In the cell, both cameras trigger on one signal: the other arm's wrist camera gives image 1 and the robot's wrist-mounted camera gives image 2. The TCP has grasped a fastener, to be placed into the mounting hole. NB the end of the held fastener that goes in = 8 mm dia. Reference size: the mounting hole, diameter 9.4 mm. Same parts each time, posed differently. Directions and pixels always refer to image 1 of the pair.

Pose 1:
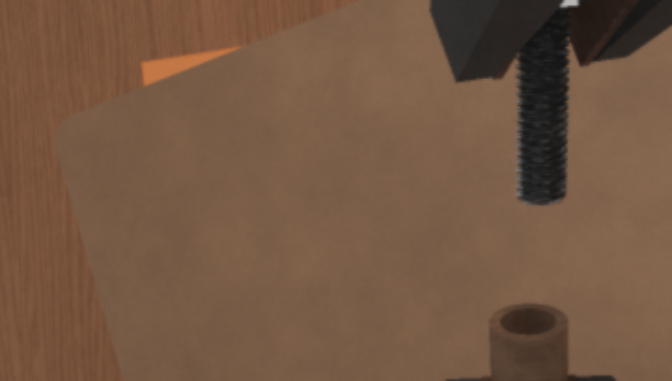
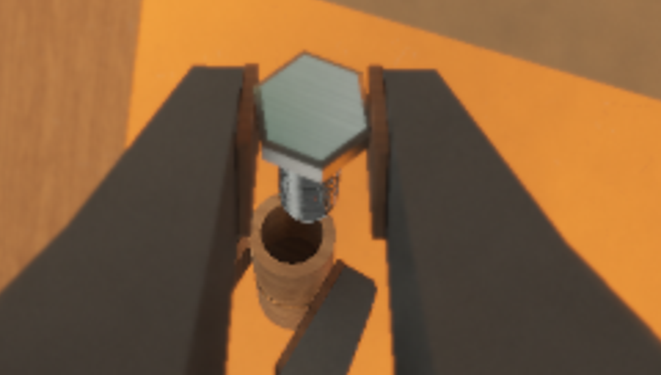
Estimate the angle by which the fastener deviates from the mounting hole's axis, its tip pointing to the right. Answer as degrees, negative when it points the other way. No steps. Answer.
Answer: -1
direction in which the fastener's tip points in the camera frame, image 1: [0.03, 0.88, 0.47]

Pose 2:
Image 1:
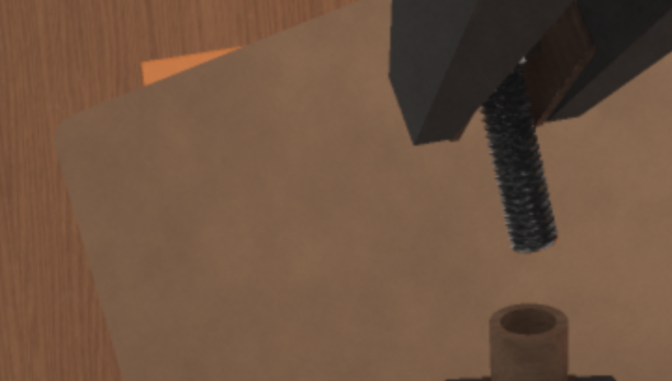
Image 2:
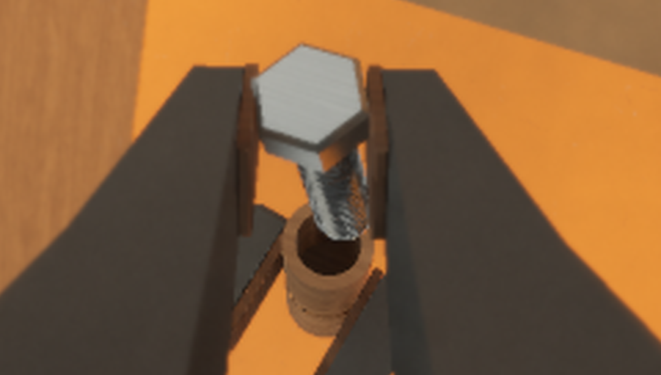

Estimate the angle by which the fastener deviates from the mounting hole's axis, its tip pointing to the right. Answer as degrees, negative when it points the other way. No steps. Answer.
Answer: 11
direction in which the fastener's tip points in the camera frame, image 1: [0.23, 0.89, 0.40]

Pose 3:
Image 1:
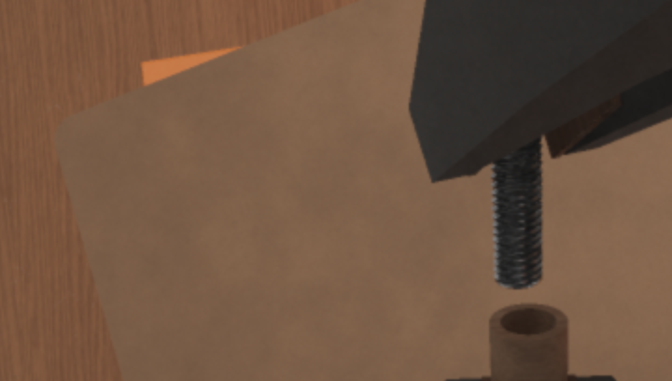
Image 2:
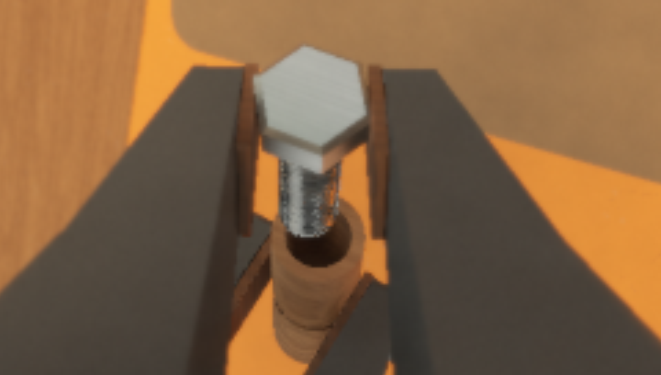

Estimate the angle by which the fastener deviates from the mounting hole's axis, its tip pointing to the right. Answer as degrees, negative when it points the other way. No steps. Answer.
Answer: 0
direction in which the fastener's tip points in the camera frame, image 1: [0.04, 0.88, 0.47]
